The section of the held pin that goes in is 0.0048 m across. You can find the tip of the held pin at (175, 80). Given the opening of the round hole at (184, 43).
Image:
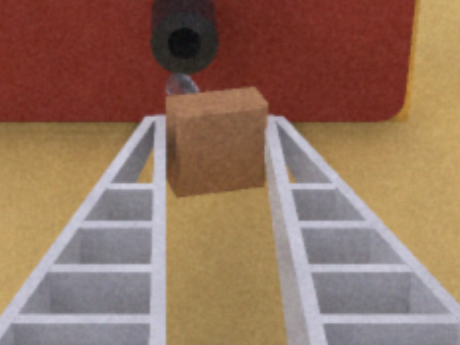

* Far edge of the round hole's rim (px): (185, 59)
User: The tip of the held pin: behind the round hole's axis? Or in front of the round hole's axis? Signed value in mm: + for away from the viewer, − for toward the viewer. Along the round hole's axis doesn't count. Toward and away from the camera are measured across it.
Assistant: 4.3
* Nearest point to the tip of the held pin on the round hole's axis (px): (185, 57)
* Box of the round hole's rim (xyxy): [167, 28, 201, 59]
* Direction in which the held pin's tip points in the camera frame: [-0.25, -0.43, 0.87]
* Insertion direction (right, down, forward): [0.00, -0.46, 0.89]
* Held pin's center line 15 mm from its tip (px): (198, 116)
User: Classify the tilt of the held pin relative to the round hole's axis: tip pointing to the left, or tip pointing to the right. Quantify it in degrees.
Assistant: Left, 14.4°
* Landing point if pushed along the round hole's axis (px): (175, 66)
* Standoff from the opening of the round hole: 6.1 mm
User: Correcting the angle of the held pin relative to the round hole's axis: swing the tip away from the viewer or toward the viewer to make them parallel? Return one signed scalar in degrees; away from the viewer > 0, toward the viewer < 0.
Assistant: -0.3
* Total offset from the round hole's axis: 4.6 mm
